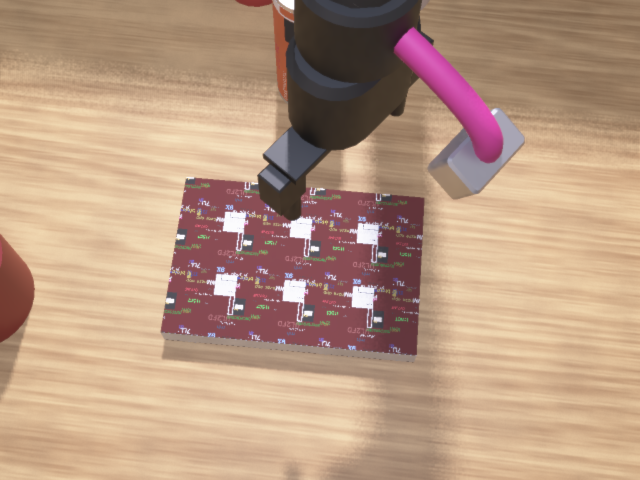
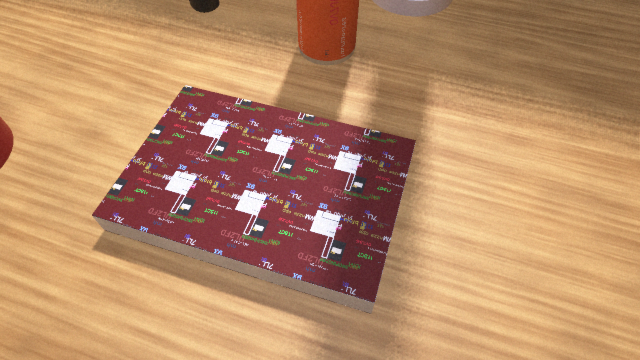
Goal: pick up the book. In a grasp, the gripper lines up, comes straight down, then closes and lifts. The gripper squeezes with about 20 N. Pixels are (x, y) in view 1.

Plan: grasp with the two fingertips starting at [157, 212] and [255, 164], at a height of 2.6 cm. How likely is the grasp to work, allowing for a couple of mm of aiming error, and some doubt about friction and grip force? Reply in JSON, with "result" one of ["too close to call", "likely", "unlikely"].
{"result": "unlikely"}

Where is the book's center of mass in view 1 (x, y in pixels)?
[297, 267]
